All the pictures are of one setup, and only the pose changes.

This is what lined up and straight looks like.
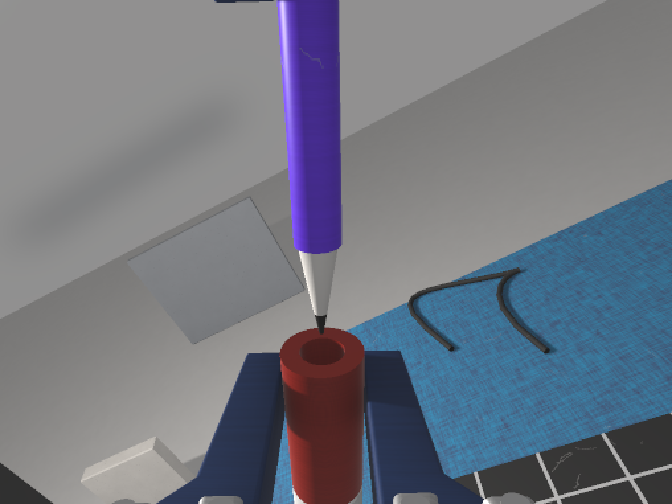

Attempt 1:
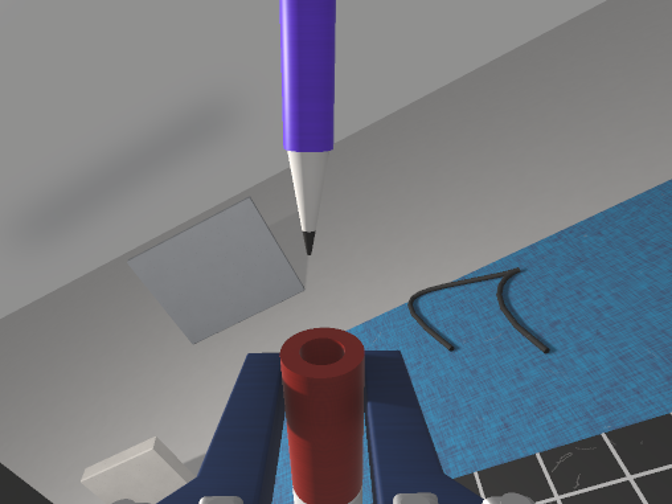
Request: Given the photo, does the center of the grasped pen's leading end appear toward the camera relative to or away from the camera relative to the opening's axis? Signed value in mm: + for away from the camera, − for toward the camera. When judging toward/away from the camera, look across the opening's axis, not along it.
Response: 5
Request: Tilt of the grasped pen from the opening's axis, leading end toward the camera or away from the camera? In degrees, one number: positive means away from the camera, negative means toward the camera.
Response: -5
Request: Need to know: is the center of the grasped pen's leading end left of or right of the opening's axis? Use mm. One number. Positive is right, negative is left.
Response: -2
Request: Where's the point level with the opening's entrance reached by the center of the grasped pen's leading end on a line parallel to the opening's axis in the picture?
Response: (313,339)

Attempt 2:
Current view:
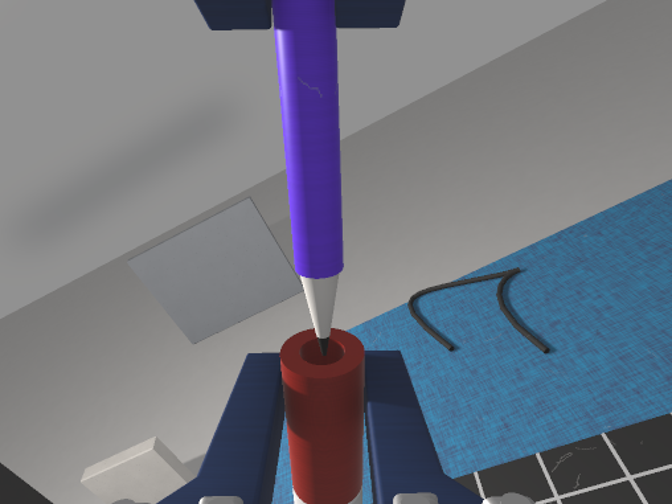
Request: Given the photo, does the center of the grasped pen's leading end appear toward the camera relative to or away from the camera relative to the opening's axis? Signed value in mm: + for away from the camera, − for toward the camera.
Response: -3
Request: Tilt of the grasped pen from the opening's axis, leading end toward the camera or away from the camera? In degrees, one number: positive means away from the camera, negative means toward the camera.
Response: 0
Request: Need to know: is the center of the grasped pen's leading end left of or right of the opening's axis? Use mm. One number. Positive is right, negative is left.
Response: 0
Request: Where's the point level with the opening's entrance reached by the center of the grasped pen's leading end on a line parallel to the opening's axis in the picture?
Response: (324,359)

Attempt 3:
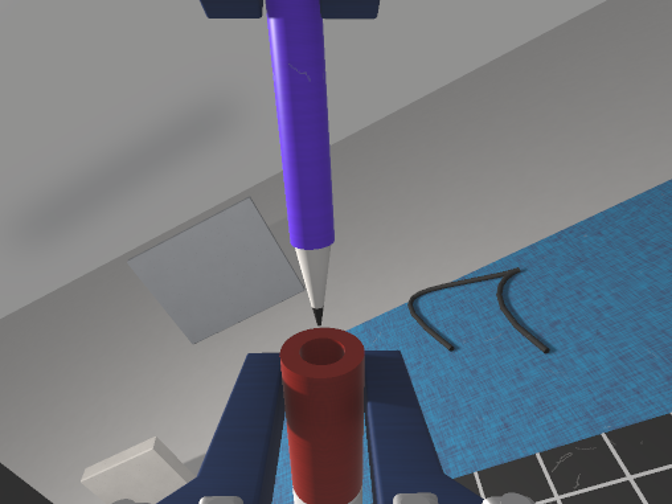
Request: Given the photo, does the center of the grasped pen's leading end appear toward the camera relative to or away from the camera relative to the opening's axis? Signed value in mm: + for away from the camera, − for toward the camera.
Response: 8
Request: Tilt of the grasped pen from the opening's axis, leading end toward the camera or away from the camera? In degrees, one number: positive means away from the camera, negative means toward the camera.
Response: -1
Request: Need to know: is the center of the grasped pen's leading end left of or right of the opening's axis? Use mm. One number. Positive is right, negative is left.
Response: 0
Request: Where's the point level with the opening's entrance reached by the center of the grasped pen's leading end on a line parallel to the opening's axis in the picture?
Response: (319,331)

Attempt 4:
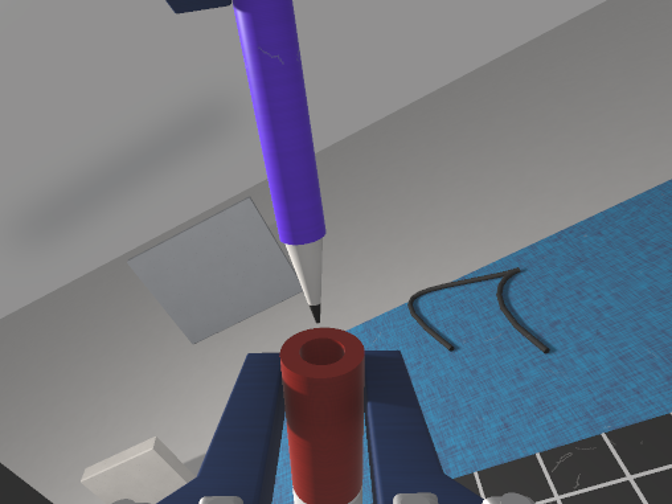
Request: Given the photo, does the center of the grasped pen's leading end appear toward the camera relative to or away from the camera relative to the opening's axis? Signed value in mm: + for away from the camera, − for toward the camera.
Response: 4
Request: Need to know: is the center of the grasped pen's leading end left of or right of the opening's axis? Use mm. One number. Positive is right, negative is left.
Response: -1
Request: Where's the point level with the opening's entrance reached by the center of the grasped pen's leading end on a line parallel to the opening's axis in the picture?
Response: (318,341)

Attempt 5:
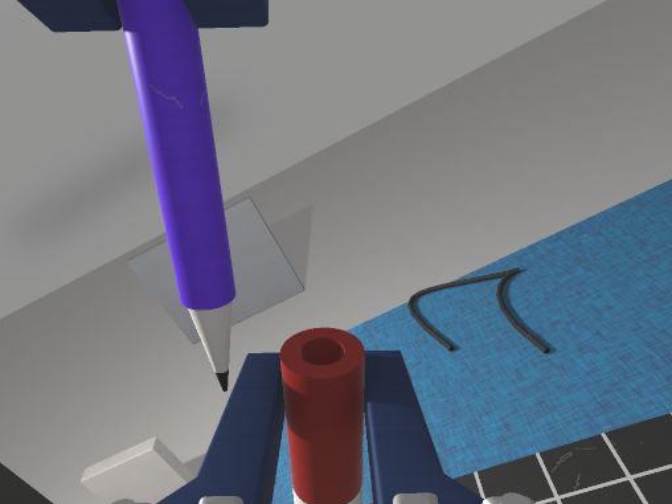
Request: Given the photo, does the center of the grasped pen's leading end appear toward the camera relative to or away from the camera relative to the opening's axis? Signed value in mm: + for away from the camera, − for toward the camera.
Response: -12
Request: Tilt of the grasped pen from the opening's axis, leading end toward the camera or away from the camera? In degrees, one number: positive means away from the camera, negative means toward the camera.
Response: 0
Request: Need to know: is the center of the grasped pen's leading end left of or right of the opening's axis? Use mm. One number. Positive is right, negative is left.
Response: -22
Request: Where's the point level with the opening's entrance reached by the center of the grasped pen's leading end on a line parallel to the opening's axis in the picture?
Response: (226,398)

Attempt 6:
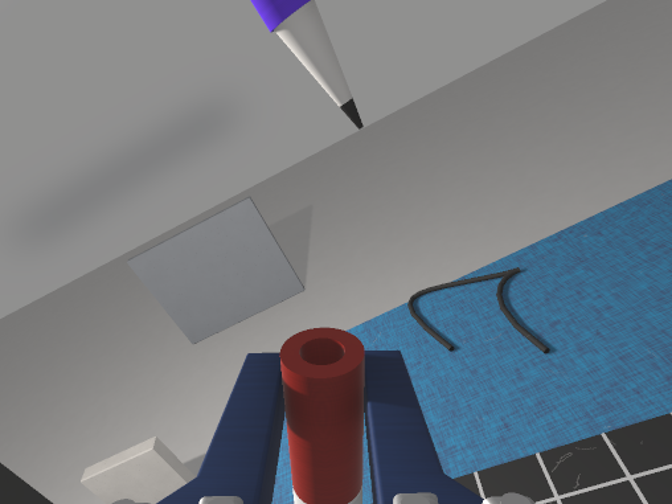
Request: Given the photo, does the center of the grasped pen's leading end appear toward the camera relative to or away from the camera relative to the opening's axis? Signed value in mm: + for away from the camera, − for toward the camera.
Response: 5
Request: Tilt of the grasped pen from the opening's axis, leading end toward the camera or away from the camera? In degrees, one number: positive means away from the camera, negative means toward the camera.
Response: -2
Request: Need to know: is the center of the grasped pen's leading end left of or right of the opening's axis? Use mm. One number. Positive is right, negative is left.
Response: 9
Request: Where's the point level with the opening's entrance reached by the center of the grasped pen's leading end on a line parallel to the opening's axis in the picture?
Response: (359,337)

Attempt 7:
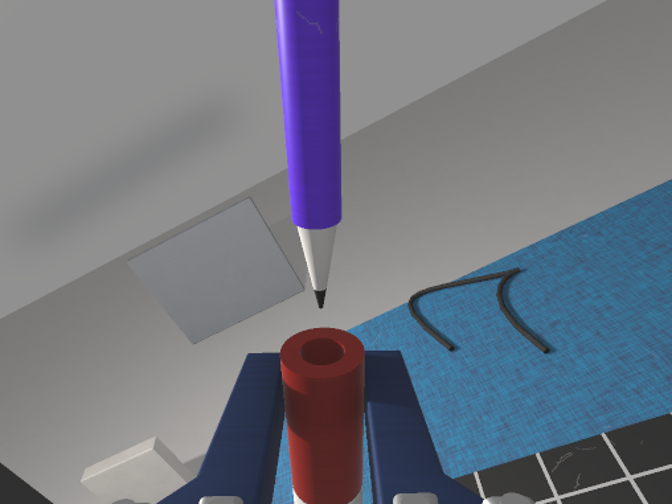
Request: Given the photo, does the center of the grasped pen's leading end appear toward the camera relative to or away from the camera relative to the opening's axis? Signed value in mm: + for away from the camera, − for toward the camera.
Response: 2
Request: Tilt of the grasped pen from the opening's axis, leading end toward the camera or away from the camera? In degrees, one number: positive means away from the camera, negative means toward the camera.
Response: 6
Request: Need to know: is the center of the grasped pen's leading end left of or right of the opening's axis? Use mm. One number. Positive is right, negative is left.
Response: 0
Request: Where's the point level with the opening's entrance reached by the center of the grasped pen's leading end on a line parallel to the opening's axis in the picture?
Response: (322,346)
